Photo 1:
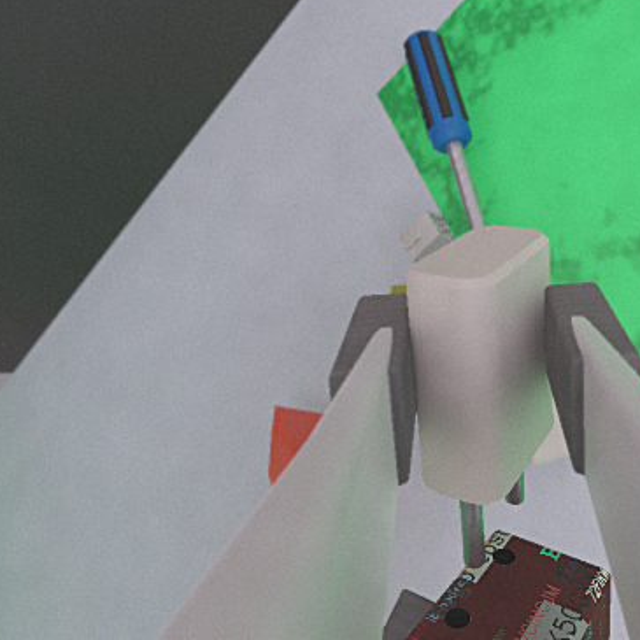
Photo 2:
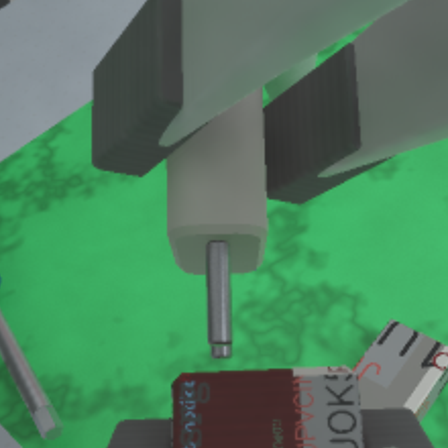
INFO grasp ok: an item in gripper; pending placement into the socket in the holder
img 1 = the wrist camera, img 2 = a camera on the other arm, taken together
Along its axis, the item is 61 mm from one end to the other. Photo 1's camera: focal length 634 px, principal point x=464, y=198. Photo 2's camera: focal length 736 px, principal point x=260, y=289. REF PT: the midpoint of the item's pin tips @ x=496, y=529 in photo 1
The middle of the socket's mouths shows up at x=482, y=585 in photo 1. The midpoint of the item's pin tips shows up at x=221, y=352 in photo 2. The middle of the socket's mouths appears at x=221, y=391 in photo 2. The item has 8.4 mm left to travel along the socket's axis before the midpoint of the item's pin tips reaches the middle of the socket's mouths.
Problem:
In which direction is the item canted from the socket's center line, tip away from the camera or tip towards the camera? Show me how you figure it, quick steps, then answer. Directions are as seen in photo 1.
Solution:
If it were straight, the item would be seen about 54° from end-on
It's seen about 49° from end-on
Its tail end leans 54 - 49 = 5° towards the camera, so its tip points away from the camera
Final answer: Away
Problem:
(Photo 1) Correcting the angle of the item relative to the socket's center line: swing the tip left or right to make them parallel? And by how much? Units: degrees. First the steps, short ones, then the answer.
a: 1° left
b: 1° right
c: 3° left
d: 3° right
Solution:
Tip at x=496, y=529
50 mm back along its center line: x=484, y=304
If it were straight, that would be at x=495, y=295
The difference has a component of 11.3 px left
At about 5.21 px/mm, that's 11.3 / 5.21 = 2.2 mm
Its tail end leans asin(2.2 / 50) = 3° that way, so its tip points right
Final answer: c
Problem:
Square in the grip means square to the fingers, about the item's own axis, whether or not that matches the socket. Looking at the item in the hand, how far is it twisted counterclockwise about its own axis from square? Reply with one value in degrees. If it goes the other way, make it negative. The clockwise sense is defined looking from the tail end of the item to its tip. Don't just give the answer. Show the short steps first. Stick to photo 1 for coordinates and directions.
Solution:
Across its tip, its midline runs from x=487, y=525 to x=505, y=532
Square in the fingers, that would run from x=486, y=529 to x=506, y=528
So it's rolled about 30° clockwise
Final answer: -30
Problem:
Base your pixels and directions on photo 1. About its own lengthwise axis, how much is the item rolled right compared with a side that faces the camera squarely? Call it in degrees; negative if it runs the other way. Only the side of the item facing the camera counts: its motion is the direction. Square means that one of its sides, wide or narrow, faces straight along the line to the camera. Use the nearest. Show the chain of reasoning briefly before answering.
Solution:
Across its tip, its midline runs from x=487, y=525 to x=505, y=532
Square to the camera, that would run from x=485, y=529 to x=506, y=528
So it's rolled about 28° left
Final answer: -28
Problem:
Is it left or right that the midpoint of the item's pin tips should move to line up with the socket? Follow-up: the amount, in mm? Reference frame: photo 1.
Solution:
2.9 mm left
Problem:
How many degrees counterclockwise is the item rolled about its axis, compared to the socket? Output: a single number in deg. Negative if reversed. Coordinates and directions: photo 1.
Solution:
2
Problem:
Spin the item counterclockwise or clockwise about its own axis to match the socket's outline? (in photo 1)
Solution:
Clockwise
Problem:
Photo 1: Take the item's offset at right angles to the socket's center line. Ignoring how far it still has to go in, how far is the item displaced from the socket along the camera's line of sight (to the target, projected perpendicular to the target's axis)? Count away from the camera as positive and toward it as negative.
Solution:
+5.5 mm
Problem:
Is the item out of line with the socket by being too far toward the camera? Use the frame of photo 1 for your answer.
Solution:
No
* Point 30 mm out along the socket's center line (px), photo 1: x=481, y=445
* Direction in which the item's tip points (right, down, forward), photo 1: [0.06, 0.97, 0.24]
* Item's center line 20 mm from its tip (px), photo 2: x=218, y=247
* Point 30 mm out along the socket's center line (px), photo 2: x=216, y=230
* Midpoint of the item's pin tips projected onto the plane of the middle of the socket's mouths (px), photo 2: x=222, y=398
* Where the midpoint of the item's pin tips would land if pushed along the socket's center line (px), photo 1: x=496, y=565
